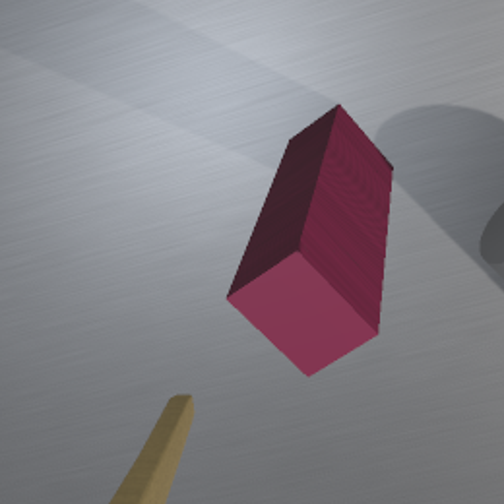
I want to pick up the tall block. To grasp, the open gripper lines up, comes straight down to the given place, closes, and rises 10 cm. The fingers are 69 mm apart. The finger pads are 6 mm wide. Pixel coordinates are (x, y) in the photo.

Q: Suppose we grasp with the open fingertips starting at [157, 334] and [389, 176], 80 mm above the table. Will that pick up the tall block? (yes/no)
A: yes
